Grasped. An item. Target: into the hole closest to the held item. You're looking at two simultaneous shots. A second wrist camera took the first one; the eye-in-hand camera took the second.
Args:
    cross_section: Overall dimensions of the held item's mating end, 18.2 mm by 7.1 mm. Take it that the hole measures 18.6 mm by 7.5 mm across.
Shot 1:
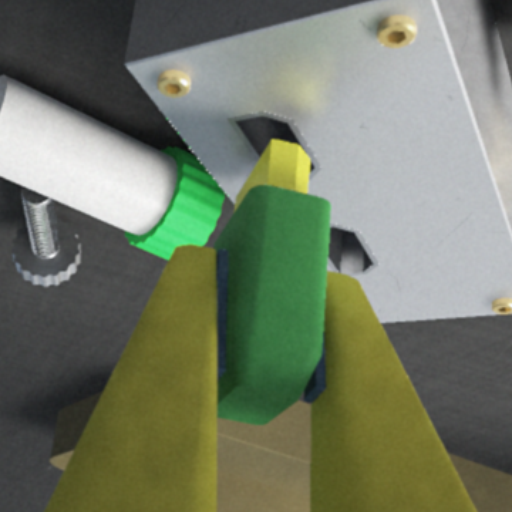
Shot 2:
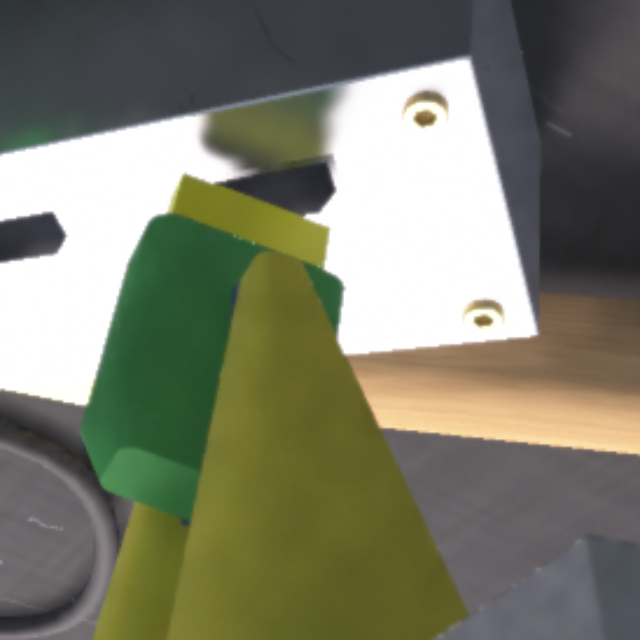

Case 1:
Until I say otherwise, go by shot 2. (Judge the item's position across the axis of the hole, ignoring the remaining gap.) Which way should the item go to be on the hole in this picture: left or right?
right
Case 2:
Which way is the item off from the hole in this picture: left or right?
left
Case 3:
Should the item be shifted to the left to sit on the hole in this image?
No
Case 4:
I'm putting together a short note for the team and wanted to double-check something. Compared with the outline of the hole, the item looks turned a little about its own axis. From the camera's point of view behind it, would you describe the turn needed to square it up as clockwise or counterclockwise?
Counterclockwise
